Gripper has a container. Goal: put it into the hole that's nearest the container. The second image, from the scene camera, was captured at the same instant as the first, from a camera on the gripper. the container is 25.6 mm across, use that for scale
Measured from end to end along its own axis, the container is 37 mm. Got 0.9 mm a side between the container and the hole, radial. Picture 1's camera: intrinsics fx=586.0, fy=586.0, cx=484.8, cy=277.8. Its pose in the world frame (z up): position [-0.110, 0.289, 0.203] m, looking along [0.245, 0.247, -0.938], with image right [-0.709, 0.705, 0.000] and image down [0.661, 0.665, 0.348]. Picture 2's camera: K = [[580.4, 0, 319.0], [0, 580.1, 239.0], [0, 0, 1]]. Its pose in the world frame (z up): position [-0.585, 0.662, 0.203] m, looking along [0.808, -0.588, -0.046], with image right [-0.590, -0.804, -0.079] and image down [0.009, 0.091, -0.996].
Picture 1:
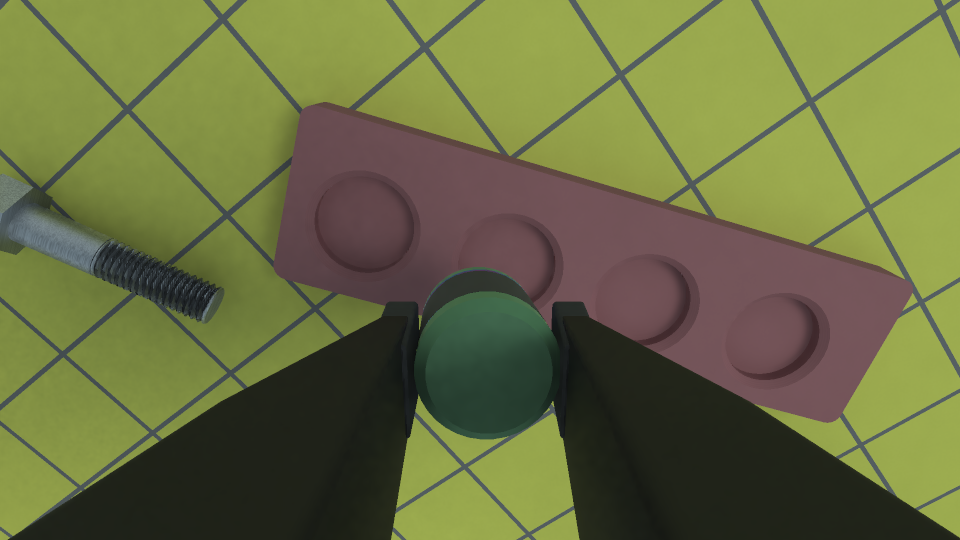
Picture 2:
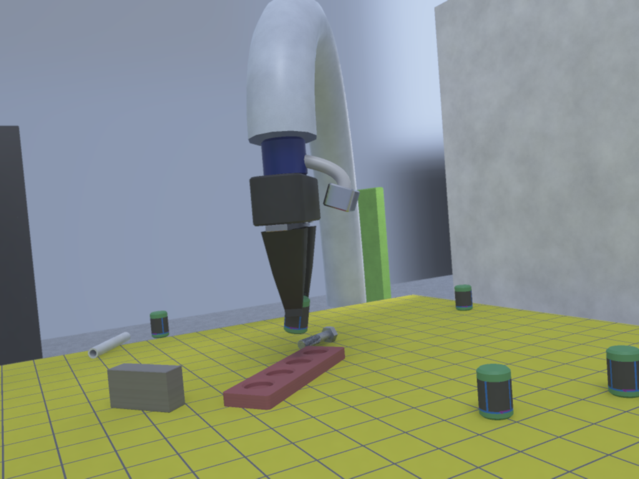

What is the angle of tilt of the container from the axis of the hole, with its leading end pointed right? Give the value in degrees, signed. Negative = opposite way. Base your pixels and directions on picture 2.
-9

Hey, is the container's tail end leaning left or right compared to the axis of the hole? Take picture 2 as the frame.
right

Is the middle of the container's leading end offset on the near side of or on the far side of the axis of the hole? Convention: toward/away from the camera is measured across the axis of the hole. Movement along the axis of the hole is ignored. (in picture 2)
far side

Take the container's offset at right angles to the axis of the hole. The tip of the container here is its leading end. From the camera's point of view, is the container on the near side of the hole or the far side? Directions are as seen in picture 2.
The far side.

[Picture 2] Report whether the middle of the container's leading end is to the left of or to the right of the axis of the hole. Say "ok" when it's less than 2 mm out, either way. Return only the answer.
ok

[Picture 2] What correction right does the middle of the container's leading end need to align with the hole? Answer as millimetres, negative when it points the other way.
1

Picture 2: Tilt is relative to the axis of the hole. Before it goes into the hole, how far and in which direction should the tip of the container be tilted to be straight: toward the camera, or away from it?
6° toward the camera

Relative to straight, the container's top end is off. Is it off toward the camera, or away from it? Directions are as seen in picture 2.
toward
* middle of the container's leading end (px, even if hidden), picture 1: x=477, y=320
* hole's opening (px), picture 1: x=507, y=268
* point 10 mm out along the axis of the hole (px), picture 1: x=508, y=280
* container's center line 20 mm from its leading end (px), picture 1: x=483, y=344
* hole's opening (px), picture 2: x=298, y=360
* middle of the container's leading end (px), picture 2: x=295, y=331
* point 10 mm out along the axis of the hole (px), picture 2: x=297, y=351
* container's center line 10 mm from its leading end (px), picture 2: x=296, y=322
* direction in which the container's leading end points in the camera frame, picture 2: [-0.09, 0.99, 0.14]
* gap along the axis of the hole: 30 mm
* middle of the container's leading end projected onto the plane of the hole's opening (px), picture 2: x=297, y=358
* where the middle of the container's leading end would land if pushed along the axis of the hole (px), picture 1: x=478, y=275
